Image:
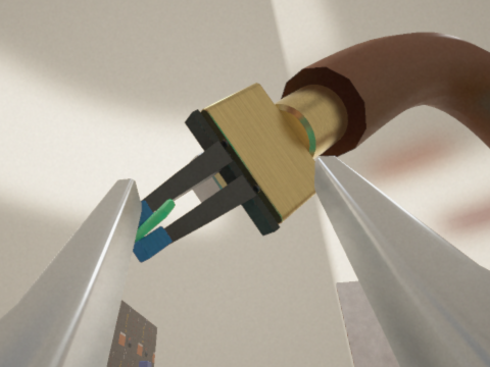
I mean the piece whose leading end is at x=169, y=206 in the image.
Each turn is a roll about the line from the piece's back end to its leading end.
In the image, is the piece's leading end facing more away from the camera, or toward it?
toward
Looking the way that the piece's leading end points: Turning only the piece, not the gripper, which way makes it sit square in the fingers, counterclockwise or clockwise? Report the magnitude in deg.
16.9 degrees counterclockwise
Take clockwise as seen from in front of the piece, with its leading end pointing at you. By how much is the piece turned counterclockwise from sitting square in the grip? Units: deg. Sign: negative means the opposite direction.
16.9
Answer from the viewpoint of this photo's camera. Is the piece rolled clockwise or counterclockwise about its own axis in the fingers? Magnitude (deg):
16.9 degrees counterclockwise
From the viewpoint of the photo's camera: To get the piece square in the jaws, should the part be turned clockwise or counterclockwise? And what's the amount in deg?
16.9 degrees clockwise
